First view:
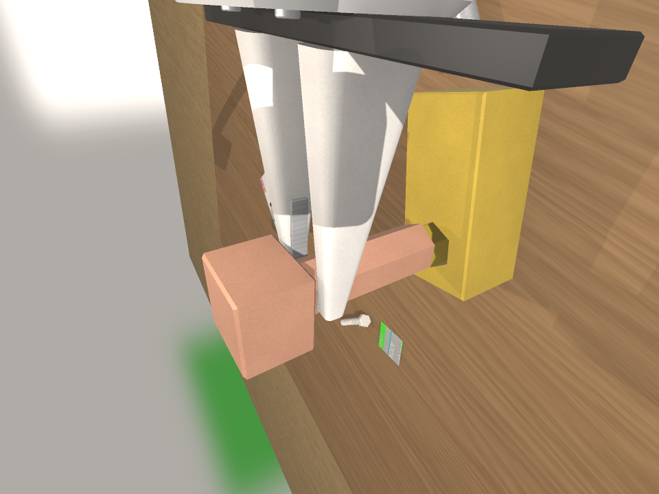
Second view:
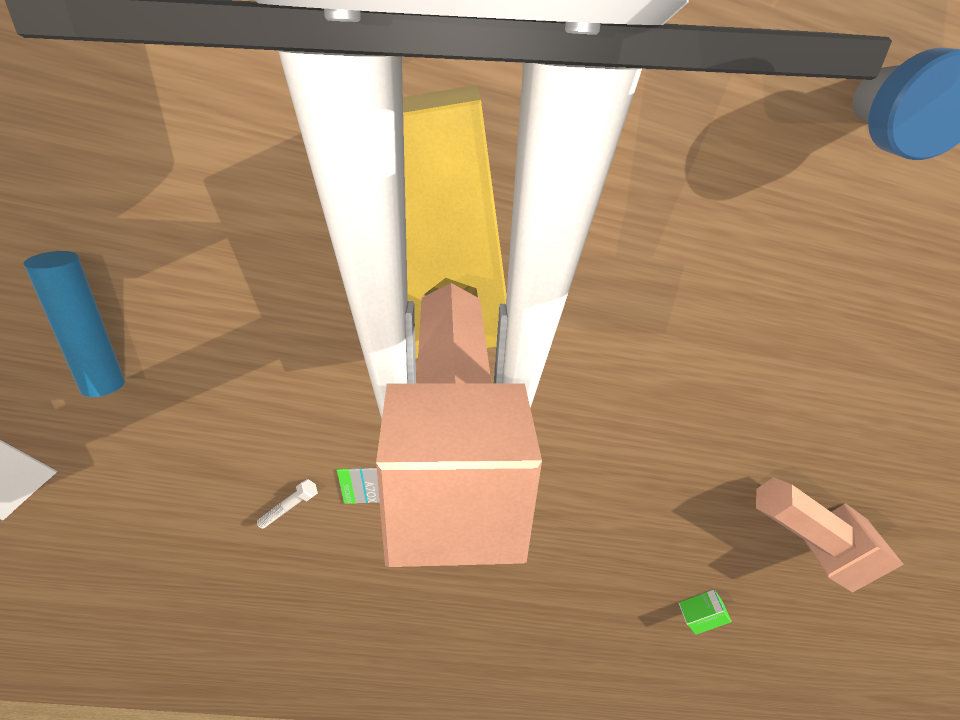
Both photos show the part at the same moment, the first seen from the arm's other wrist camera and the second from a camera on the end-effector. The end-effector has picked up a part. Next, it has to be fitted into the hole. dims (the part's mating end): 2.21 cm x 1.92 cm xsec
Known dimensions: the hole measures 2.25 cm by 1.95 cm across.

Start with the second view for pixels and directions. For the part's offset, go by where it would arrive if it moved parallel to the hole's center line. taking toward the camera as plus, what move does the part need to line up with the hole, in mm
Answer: -2.5 mm
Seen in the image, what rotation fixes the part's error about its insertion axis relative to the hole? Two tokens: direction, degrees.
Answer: anticlockwise 11
